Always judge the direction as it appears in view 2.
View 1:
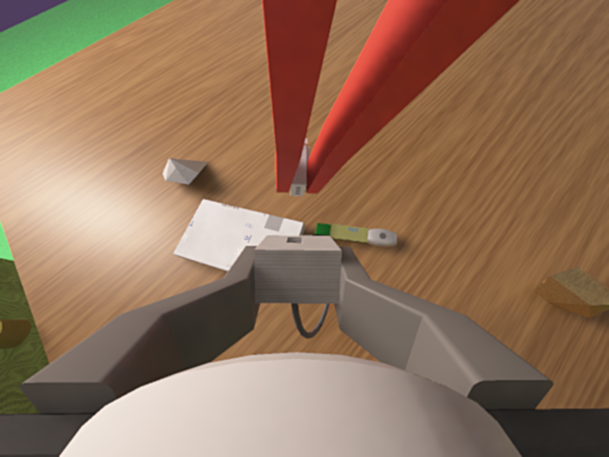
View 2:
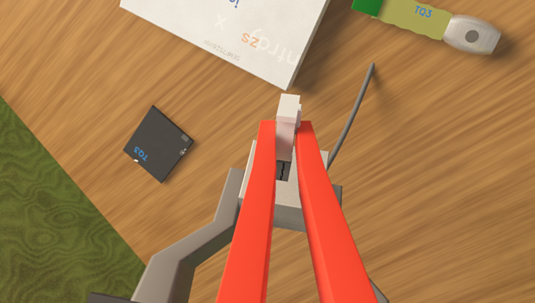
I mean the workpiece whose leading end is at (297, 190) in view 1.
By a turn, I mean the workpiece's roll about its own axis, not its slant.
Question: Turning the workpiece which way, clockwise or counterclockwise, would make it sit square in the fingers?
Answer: counterclockwise
